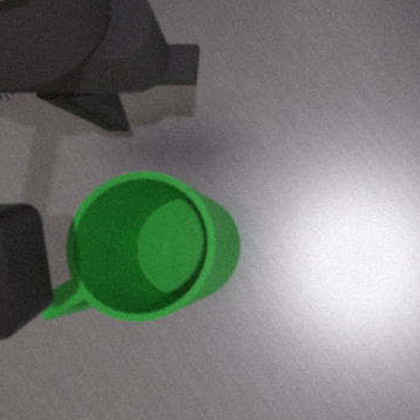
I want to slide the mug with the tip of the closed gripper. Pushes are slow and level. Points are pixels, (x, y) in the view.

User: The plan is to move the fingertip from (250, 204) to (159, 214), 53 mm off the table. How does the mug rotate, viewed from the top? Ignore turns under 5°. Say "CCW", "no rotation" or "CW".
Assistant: CCW
